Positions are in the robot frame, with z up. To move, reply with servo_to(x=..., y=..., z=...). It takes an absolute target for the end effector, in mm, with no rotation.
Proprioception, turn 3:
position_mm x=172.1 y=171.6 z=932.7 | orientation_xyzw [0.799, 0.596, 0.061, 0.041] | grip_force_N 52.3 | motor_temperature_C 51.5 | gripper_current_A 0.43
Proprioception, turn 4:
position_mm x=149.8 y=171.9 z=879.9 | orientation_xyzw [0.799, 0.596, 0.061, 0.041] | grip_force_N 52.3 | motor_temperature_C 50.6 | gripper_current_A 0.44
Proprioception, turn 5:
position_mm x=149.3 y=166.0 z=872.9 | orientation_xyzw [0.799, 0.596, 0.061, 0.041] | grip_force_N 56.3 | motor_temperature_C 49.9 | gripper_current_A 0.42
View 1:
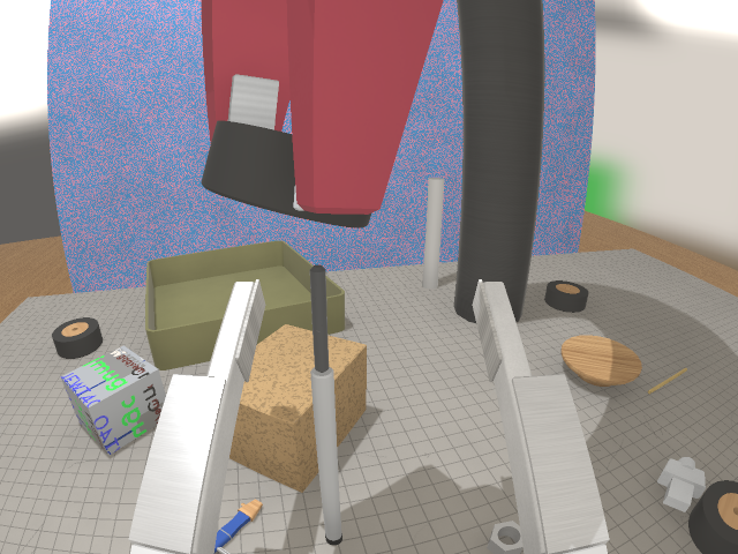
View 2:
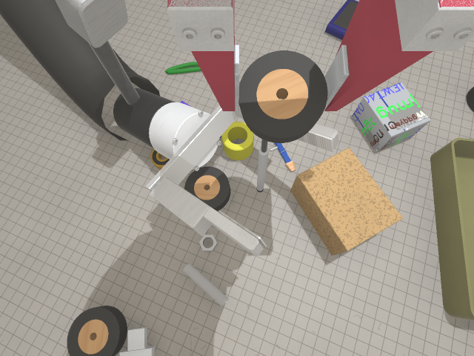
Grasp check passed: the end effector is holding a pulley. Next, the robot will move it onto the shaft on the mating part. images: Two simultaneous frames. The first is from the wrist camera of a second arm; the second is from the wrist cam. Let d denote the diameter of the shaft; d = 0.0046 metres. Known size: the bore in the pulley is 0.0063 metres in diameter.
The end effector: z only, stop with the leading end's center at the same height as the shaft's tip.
servo_to(x=149.3, y=166.0, z=855.7)
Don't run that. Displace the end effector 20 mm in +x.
servo_to(x=169.3, y=166.0, z=872.9)
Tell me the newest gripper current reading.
0.42 A
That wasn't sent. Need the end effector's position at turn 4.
x=149.8 y=171.9 z=879.9
